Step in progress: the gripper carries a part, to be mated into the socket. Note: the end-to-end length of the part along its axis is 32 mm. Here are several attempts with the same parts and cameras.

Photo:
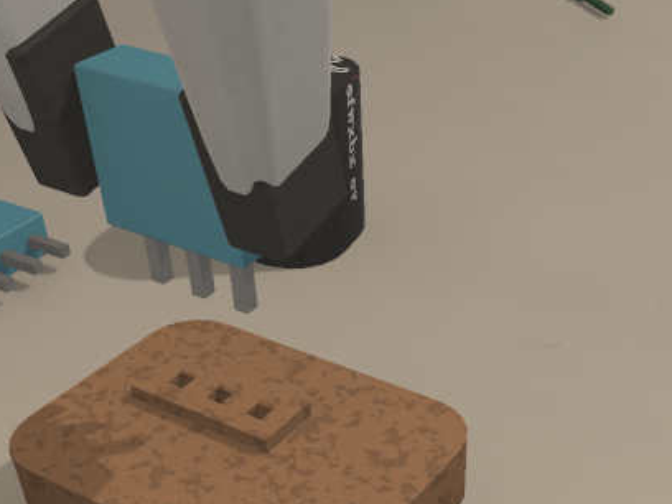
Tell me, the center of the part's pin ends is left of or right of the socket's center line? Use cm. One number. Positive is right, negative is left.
0.00
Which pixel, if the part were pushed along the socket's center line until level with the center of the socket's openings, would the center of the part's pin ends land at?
[219, 393]
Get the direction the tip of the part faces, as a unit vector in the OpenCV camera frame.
[0.01, 0.74, 0.68]

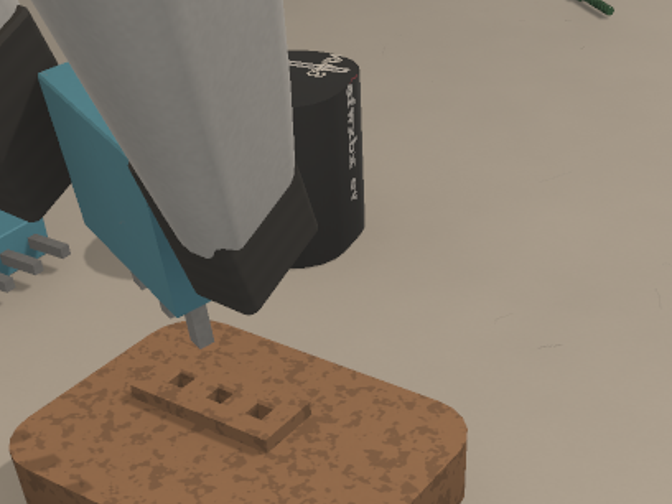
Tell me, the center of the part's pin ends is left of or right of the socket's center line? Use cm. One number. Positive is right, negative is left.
-0.47
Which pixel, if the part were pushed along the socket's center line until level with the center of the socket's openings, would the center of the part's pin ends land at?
[193, 422]
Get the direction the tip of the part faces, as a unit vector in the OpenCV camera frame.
[0.03, 0.61, 0.79]

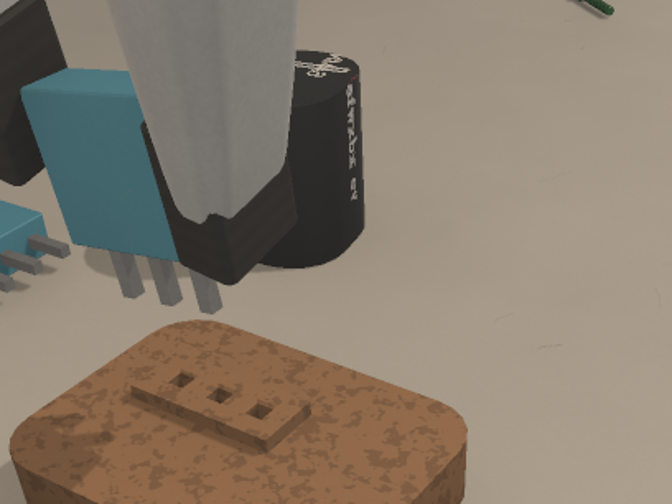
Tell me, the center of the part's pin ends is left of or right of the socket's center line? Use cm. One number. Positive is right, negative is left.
-0.48
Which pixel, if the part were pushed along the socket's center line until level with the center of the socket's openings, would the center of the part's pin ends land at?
[187, 389]
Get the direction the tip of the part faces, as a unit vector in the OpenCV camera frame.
[0.13, 0.78, 0.61]

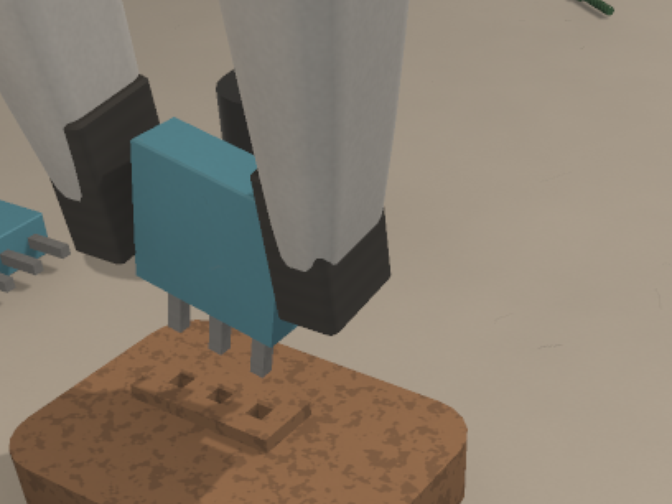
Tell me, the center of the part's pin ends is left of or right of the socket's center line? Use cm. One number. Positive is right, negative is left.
0.11
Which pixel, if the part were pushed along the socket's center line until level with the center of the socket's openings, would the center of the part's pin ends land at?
[225, 385]
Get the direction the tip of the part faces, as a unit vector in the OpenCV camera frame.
[-0.16, 0.66, 0.74]

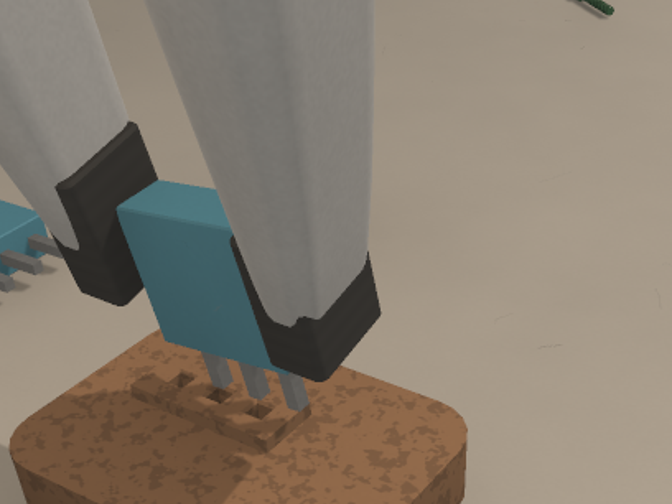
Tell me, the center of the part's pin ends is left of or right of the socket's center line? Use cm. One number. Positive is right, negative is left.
0.63
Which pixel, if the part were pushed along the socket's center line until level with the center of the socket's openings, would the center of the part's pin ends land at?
[261, 403]
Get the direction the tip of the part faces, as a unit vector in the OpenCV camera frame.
[0.17, 0.73, 0.66]

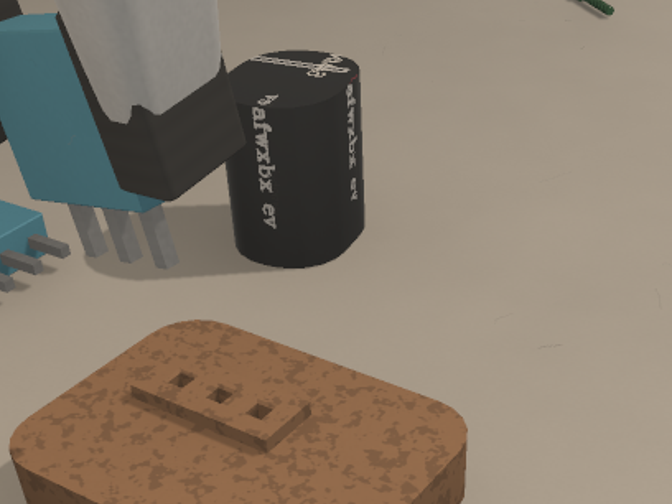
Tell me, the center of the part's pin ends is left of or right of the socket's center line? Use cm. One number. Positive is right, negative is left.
-0.94
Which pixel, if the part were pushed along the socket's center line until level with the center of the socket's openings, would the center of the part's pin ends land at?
[158, 393]
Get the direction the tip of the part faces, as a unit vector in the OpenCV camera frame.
[0.17, 0.80, 0.58]

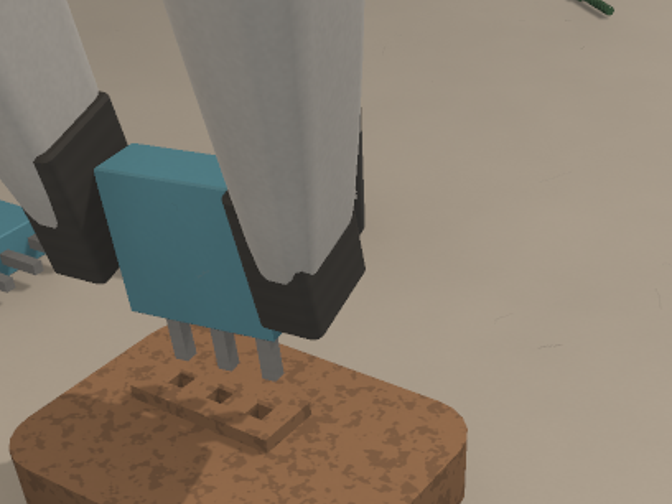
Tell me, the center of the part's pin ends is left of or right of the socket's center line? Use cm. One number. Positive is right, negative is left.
0.21
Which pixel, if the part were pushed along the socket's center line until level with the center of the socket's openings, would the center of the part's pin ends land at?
[233, 397]
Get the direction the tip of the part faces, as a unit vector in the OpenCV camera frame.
[0.06, 0.74, 0.67]

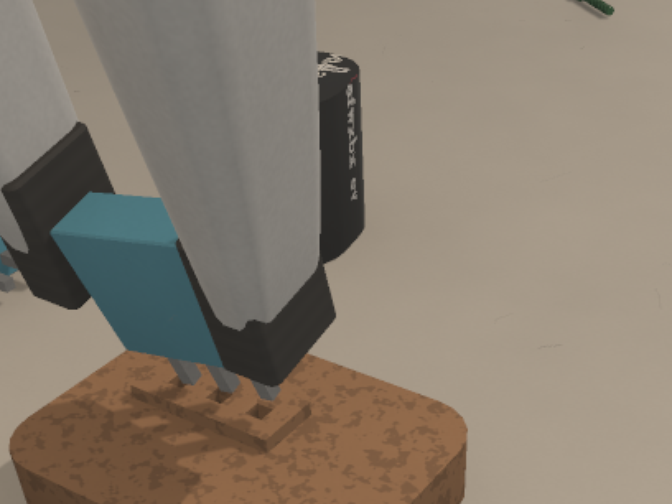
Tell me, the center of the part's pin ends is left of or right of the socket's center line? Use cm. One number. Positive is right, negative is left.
0.19
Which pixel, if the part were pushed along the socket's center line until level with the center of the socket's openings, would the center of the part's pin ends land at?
[233, 404]
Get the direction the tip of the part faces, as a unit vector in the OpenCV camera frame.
[0.28, 0.61, 0.74]
